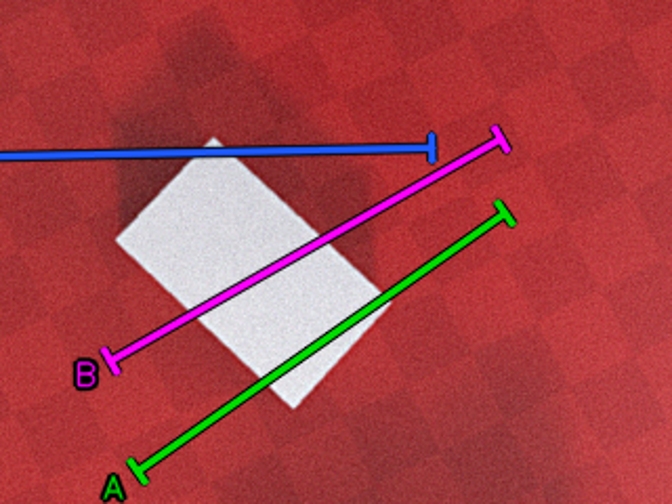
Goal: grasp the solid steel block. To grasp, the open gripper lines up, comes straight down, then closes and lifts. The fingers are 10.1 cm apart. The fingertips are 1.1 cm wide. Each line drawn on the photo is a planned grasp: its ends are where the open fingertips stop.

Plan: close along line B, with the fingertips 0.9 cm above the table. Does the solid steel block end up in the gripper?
Yes.
